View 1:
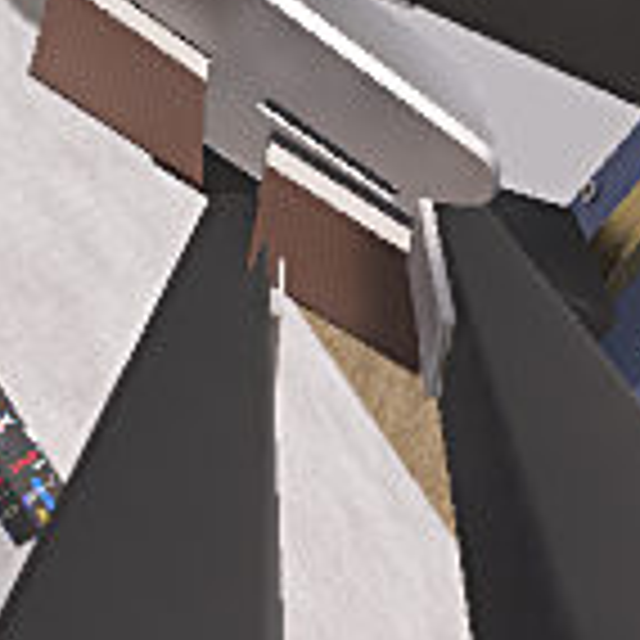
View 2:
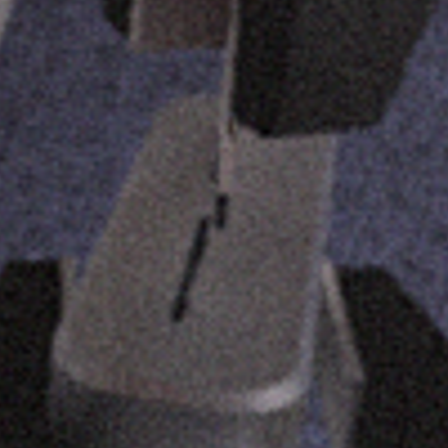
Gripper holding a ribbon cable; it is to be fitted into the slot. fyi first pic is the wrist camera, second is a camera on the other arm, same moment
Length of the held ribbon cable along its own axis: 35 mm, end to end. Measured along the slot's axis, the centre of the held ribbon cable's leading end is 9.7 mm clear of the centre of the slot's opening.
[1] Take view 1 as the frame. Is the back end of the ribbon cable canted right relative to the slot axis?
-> No

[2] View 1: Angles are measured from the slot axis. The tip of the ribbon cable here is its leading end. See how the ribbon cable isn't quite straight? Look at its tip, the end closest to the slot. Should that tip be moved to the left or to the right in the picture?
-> Left

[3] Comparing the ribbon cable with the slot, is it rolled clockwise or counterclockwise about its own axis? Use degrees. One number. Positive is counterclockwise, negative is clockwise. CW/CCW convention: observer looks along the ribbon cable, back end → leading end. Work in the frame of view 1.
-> 6

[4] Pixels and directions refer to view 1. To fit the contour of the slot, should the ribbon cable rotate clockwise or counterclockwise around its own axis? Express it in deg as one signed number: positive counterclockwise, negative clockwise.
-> -6

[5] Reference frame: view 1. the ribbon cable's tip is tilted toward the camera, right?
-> no

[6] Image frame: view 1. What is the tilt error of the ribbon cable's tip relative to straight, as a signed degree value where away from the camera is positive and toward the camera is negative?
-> +5°

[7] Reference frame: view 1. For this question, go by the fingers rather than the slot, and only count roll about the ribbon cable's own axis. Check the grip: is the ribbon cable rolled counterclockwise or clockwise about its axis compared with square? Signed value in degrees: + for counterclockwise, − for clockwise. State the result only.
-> -31

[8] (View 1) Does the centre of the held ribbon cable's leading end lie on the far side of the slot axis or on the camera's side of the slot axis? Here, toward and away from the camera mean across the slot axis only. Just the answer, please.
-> Camera's side

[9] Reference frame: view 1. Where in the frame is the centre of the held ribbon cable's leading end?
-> (345, 178)

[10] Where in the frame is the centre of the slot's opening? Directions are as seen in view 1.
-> (332, 150)

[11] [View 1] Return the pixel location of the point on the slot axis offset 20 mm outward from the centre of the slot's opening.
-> (339, 229)

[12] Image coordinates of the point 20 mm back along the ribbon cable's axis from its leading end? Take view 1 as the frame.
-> (339, 254)

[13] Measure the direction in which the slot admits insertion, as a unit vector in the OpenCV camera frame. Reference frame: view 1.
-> [0.05, -0.62, 0.78]

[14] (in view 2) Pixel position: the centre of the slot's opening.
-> (191, 265)

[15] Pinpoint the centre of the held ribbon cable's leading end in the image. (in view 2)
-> (219, 191)

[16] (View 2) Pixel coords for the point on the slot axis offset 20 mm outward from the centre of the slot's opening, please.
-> (210, 103)

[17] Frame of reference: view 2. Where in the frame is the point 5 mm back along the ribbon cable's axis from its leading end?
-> (225, 149)

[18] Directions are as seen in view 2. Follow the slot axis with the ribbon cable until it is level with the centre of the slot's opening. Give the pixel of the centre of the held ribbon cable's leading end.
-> (210, 267)

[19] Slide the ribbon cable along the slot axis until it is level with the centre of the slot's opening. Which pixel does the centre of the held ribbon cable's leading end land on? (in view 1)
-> (341, 141)

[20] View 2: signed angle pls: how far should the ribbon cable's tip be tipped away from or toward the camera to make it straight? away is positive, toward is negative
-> +7°
